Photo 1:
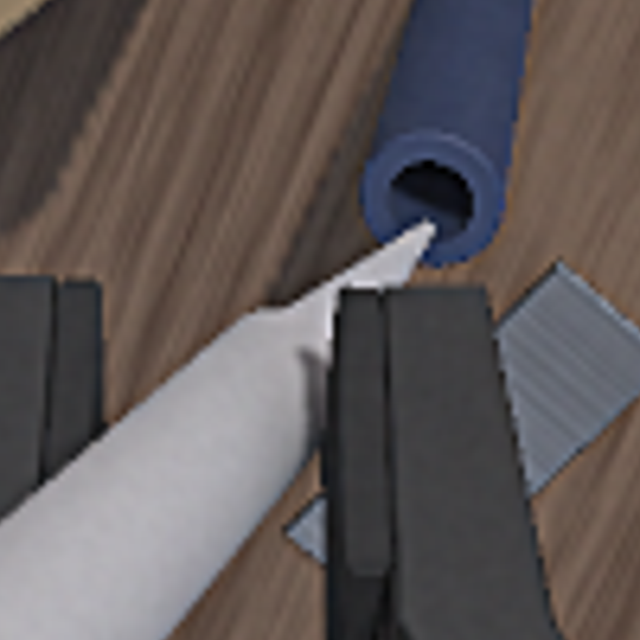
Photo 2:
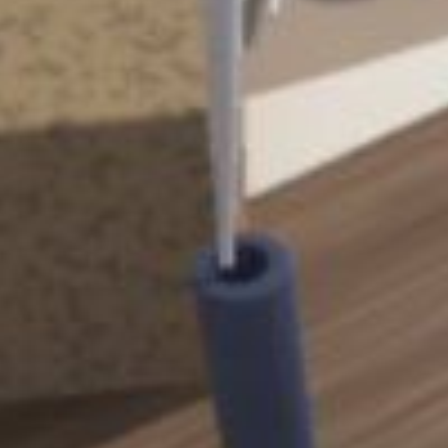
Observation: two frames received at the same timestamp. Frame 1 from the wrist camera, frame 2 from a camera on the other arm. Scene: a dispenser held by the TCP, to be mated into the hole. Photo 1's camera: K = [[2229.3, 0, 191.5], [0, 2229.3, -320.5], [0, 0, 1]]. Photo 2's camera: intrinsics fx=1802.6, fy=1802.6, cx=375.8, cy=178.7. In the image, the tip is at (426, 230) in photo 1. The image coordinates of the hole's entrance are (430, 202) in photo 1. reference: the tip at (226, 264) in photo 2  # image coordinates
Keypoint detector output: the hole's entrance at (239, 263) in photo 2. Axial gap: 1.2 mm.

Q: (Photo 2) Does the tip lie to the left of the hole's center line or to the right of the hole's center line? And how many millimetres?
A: 1.5 mm left

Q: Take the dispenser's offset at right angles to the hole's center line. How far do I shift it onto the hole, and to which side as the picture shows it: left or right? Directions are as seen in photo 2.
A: 1.5 mm to the right

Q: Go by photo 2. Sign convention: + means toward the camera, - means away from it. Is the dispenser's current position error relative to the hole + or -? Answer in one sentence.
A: The error is +.

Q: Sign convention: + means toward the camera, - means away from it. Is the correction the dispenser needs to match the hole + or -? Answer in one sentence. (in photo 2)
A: The correction is -.

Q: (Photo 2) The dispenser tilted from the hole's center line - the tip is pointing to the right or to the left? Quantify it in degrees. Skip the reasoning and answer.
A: 7° left

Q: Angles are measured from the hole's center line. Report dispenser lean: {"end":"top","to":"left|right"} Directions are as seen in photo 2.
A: {"end":"top","to":"right"}

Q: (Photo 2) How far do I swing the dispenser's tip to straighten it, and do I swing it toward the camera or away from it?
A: 14°, away from the camera

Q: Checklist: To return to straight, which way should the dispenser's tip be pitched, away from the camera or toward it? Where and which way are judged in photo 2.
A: The tip should be pitched 14° away from the camera.
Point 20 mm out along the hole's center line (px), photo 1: (404, 323)
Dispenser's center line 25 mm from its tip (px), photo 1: (361, 296)
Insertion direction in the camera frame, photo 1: [0.20, -0.20, 0.96]
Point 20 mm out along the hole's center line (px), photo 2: (217, 124)
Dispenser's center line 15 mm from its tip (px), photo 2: (223, 141)
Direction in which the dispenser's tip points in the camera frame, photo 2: [-0.02, 0.90, 0.44]
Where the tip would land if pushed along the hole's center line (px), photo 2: (227, 272)
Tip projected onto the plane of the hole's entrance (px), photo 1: (427, 223)

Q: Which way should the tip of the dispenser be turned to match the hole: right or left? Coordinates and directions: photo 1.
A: Left

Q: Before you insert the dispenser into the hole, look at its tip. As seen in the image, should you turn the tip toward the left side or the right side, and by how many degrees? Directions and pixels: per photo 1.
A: The left side, 8 degrees
